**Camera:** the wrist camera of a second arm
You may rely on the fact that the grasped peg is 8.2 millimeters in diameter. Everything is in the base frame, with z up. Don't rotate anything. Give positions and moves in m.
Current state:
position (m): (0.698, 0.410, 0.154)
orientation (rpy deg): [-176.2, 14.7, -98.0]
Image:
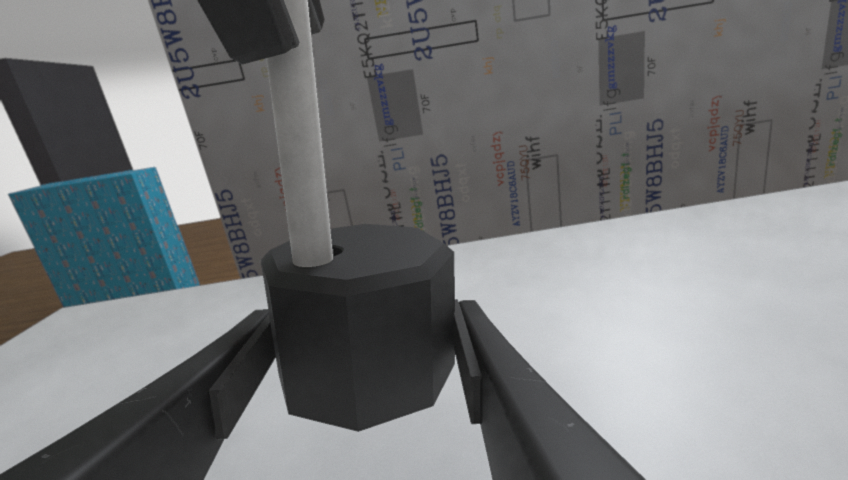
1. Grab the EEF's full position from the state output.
(0.698, 0.410, 0.154)
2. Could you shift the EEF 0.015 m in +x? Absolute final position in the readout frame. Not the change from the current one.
(0.713, 0.410, 0.154)
